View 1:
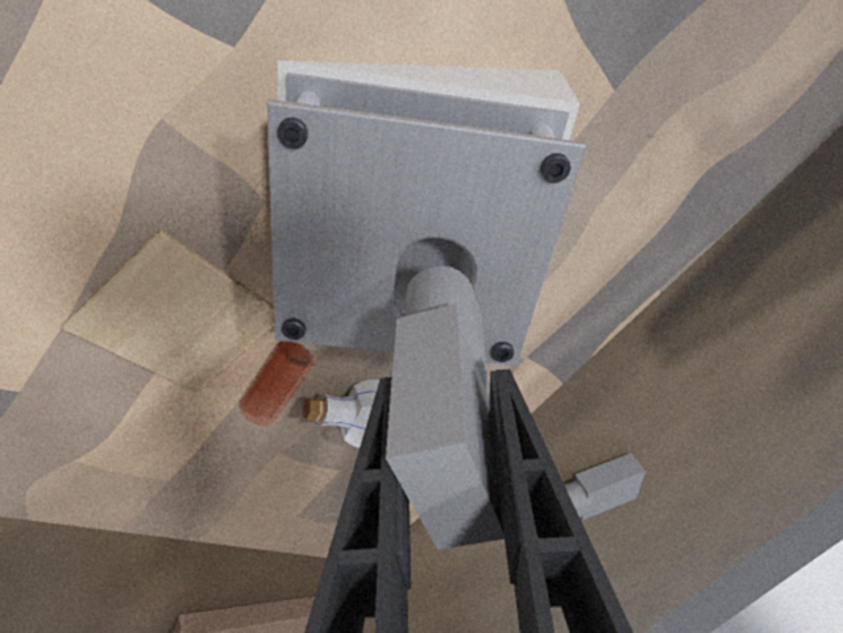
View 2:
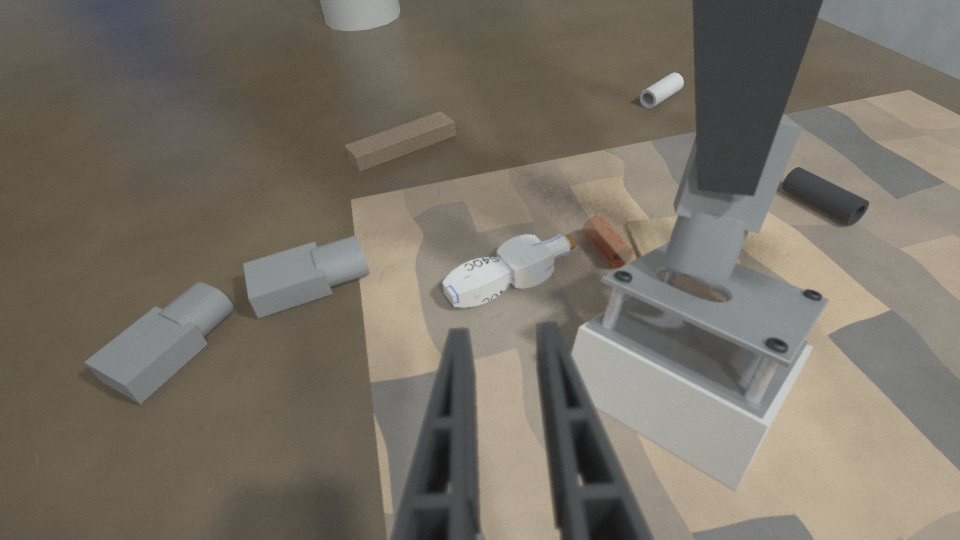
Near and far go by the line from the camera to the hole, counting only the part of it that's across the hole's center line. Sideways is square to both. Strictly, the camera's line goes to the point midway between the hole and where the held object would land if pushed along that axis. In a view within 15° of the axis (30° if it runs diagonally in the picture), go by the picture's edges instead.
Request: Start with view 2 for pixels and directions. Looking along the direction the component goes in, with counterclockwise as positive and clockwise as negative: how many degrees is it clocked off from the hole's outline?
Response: 26°
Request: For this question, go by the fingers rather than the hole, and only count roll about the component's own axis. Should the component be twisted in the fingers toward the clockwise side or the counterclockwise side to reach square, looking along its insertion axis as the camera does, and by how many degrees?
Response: the clockwise side, 14 degrees
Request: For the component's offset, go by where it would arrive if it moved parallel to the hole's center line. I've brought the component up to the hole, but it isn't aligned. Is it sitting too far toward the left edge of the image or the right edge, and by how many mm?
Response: The left edge, 0.8 mm
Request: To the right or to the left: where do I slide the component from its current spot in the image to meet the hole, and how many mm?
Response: To the right, 0.8 mm
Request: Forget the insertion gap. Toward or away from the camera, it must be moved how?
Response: Away from the camera
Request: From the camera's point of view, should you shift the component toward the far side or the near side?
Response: The far side
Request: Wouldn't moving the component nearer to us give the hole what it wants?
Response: No
